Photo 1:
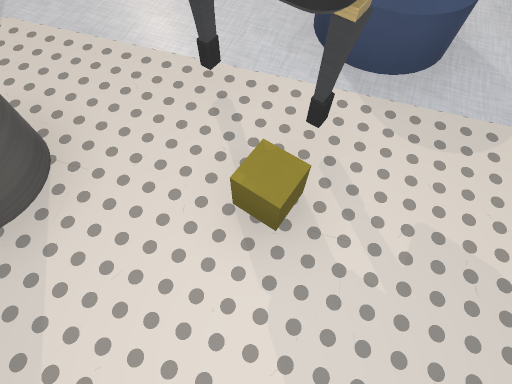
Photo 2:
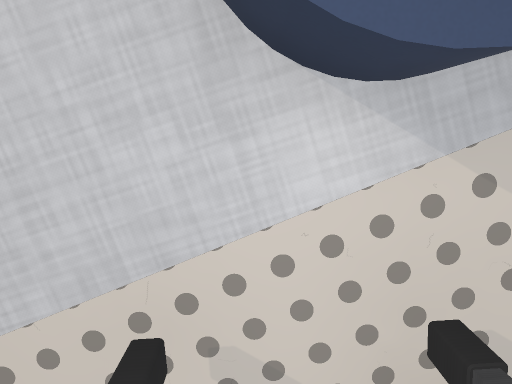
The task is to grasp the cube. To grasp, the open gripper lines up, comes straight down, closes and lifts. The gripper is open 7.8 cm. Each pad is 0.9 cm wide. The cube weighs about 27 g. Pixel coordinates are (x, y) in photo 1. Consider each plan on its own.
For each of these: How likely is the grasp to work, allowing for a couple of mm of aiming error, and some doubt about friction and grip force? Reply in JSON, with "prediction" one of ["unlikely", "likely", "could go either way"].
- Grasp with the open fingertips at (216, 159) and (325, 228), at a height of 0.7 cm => {"prediction": "likely"}
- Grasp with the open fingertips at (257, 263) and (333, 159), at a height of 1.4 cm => {"prediction": "could go either way"}
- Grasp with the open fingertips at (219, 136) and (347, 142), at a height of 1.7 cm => {"prediction": "unlikely"}
